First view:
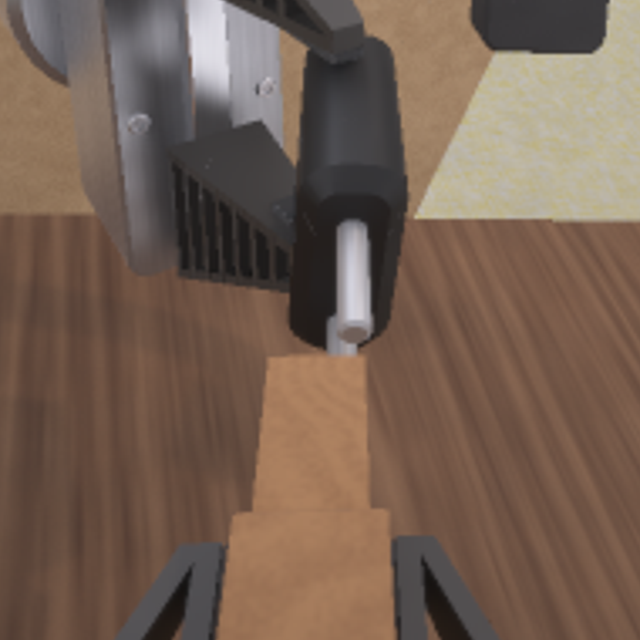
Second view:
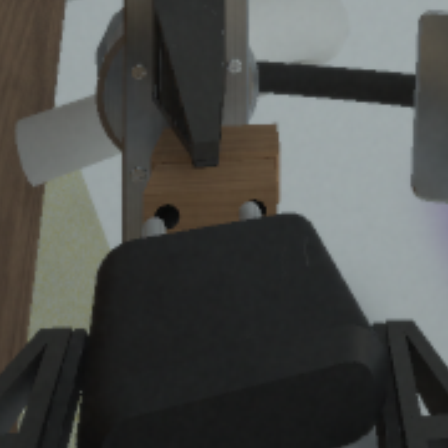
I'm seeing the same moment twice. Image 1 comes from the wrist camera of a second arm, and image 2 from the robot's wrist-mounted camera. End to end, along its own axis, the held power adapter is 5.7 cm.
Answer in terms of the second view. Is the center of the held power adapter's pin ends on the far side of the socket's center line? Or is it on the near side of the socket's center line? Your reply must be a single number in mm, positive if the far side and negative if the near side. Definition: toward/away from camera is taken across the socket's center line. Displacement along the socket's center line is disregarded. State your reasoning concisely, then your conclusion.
The second view: leading end at [201, 219], socket at [210, 214]
The first view: leading end at [348, 385], socket at [312, 459]
Let g be the gap along the axis, d the offset away from the second view's camera, and s the offset to the right in the second view
s ≈ -1.7 mm
In the second view it looks 1.0 mm out along the axis: 0.4 g + 0.92 d + 0.01 s = 1.0
In the first view it looks 8.2 mm out along the axis: 0.75 g - 0.11 d + 0.66 s = 8.2
Solving: g = 11.8 mm, d = -4.0 mm
Final answer: -4.0

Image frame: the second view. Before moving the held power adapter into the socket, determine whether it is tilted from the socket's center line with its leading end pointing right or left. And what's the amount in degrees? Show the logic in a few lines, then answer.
Leading end at [201, 219]
50 mm back along its center line: [238, 391]
If it were straight, that would be at [169, 395]
The difference has a component of 67.5 px right
At about 7.92 px/mm, that's 67.5 / 7.92 = 8.5 mm
Its tail end leans asin(8.5 / 50) = 10° that way, so its leading end points left
Final answer: Left, 10°

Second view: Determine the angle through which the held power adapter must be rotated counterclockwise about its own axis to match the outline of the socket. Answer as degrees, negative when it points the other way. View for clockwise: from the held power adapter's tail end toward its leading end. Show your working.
Across its leading end, its midline runs from [142, 229] to [258, 209]
Matched to the socket, that would run from [142, 227] to [258, 211]
So it's rolled about 2° counterclockwise
Final answer: -2

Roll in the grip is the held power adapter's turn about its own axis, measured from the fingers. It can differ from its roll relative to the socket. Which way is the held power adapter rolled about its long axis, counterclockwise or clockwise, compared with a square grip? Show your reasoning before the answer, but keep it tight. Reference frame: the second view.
Across its leading end, its midline runs from [142, 229] to [258, 209]
Square in the fingers, that would run from [142, 223] to [258, 214]
So it's rolled about 5° counterclockwise
Final answer: Counterclockwise

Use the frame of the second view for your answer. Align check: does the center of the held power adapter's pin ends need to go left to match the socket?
No

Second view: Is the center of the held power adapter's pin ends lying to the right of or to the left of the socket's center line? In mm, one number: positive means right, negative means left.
-1.7

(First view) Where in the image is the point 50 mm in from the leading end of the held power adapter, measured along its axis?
[344, 134]

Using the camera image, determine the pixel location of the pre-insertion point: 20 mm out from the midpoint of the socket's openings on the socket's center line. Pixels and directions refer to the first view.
[317, 333]

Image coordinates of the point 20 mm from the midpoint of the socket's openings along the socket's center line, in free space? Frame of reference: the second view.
[203, 260]

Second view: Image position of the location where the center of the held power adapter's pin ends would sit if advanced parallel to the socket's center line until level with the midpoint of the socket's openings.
[206, 195]

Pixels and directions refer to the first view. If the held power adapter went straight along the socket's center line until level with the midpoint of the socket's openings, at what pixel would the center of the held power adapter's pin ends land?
[348, 464]

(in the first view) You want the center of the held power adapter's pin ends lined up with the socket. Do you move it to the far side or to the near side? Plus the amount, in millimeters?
Near side, 1.1 mm

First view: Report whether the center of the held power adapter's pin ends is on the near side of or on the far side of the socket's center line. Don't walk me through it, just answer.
Far side
